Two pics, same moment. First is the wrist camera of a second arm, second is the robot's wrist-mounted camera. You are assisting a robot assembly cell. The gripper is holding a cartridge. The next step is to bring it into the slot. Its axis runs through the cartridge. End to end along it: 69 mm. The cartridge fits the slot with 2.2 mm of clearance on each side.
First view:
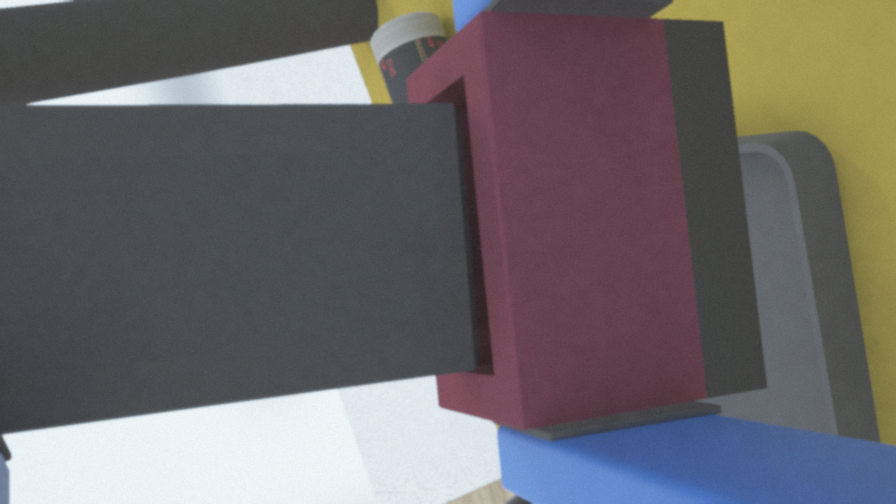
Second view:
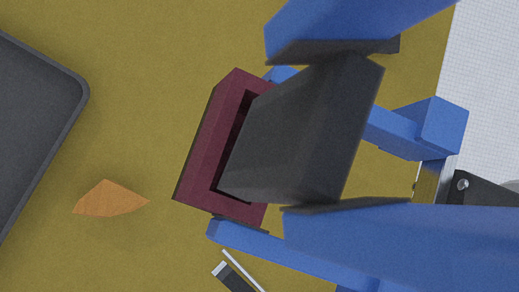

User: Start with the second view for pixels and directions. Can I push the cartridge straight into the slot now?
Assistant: Not yet. Roll the cartridge 3 degrees anticlockwise, as seen from its back end. Then guide it straight in.
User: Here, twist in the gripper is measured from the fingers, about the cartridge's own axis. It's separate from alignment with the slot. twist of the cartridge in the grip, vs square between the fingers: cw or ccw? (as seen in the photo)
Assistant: cw
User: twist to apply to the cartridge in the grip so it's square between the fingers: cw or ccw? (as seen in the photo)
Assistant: ccw
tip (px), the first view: (457, 238)
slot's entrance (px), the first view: (455, 230)
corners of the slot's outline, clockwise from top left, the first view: (422, 105), (463, 74), (494, 376), (448, 369)
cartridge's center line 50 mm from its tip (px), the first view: (45, 267)
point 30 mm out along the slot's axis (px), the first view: (228, 245)
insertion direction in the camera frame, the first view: [0.93, -0.07, 0.37]
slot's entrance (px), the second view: (248, 146)
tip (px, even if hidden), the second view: (248, 150)
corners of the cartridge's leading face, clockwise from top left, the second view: (254, 105), (275, 115), (243, 196), (220, 186)
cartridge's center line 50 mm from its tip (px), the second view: (306, 134)
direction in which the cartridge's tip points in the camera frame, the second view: [-0.31, 0.09, 0.95]
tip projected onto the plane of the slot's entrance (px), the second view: (248, 150)
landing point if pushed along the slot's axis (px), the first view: (458, 238)
